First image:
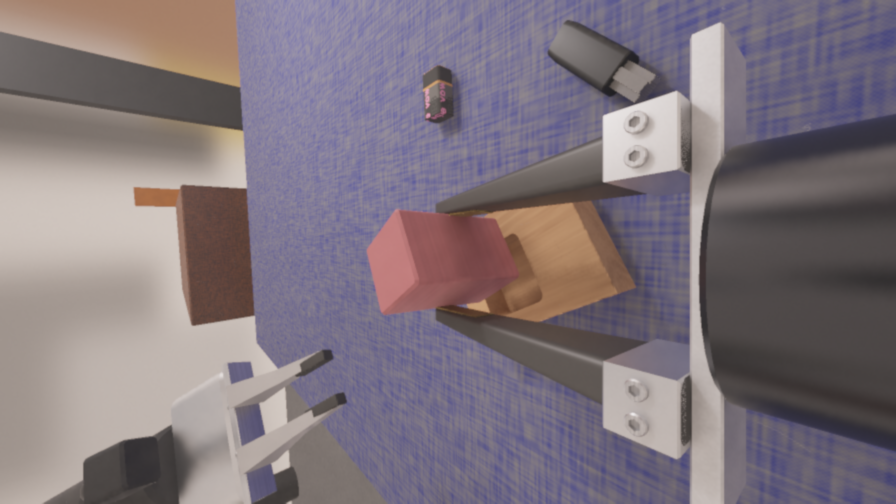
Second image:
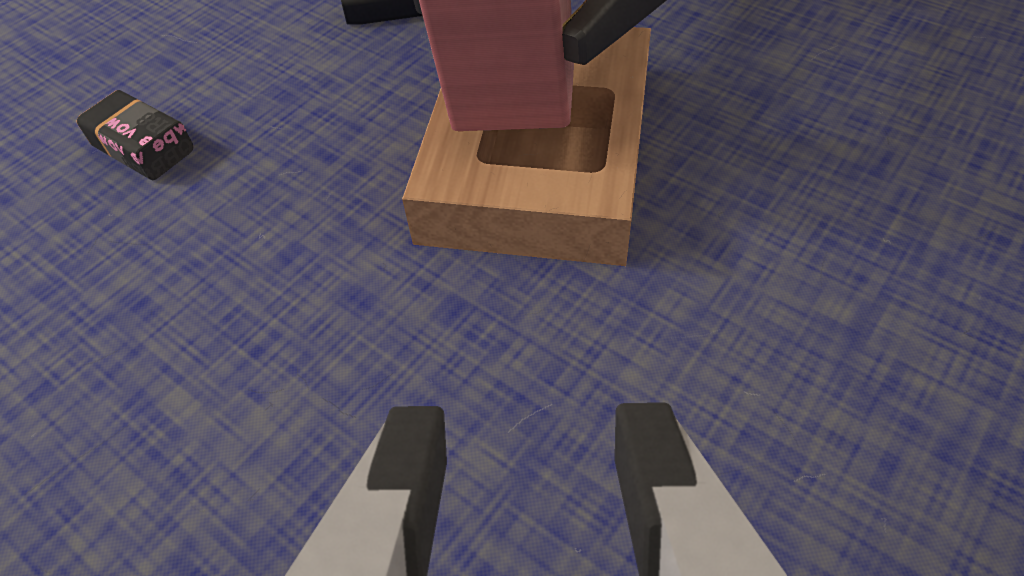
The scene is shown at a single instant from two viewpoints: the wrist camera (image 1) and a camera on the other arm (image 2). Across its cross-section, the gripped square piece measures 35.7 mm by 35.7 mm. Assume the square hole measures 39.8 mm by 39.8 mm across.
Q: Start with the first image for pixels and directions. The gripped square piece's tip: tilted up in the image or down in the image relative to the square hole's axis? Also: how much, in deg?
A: Down, 4°
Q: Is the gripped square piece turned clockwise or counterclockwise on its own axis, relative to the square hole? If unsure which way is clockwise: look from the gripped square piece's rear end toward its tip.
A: Counterclockwise
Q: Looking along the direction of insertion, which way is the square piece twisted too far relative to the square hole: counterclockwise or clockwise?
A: counterclockwise
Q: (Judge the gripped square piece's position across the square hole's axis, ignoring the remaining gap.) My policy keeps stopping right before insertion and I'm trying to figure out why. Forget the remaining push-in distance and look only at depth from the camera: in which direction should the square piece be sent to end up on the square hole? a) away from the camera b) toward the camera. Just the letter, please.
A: b
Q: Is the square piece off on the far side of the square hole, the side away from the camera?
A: Yes
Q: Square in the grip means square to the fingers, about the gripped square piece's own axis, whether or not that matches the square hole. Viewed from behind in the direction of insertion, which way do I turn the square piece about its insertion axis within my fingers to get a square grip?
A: Clockwise
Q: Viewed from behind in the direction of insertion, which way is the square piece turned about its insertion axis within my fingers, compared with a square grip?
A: Anticlockwise
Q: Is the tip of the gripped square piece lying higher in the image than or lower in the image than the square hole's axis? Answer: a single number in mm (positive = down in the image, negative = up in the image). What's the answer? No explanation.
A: -10.5
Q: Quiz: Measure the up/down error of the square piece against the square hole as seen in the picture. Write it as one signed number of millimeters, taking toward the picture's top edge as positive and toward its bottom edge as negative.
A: +10.5 mm
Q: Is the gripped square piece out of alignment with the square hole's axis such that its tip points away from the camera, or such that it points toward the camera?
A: Toward
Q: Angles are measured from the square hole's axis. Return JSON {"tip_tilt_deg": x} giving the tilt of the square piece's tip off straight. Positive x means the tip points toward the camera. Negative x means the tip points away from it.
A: {"tip_tilt_deg": 2}
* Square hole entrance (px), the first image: [503, 277]
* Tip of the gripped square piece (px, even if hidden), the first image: [487, 261]
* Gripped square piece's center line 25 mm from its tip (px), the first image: [452, 262]
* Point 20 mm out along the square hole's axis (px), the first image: [479, 282]
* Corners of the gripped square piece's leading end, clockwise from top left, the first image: [461, 250], [495, 219], [519, 275], [479, 300]
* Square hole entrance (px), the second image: [547, 124]
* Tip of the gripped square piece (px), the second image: [515, 92]
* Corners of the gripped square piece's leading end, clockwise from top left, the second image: [468, 60], [571, 55], [566, 127], [455, 131]
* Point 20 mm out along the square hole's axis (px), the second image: [547, 72]
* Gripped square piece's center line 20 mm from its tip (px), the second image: [506, 37]
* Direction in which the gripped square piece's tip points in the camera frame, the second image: [0.13, 0.59, 0.80]
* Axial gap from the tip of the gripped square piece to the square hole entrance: 10.2 mm
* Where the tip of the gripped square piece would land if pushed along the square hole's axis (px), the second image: [516, 118]
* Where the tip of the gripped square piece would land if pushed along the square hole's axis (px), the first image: [499, 260]
